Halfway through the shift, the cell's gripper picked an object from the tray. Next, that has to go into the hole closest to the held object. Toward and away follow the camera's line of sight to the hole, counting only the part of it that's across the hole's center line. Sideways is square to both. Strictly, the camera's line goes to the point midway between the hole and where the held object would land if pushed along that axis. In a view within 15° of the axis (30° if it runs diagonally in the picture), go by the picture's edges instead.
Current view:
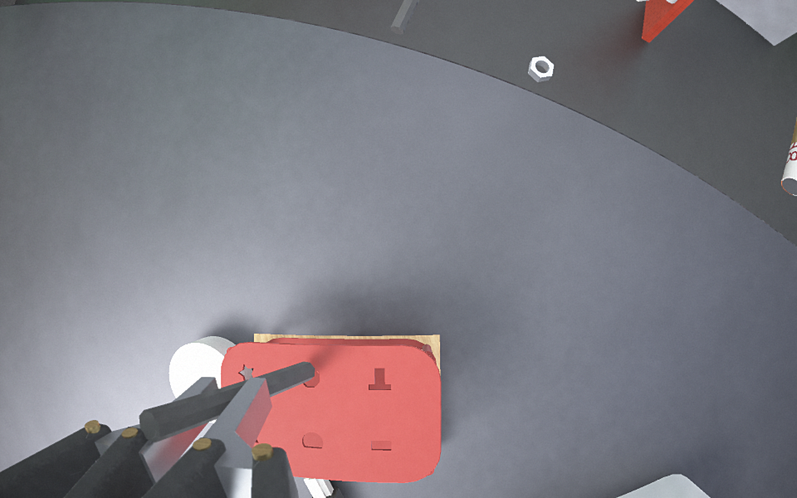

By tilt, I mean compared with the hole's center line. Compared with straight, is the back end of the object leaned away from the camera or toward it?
Away from the camera

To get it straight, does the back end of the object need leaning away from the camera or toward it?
Toward the camera

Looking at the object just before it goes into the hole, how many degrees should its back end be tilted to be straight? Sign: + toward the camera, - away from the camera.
+11.8°

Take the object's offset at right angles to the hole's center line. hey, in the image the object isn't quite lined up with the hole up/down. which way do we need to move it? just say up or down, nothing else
down

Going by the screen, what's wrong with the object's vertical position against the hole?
It's high

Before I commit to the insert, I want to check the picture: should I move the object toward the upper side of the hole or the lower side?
Move it toward the lower side in the picture.
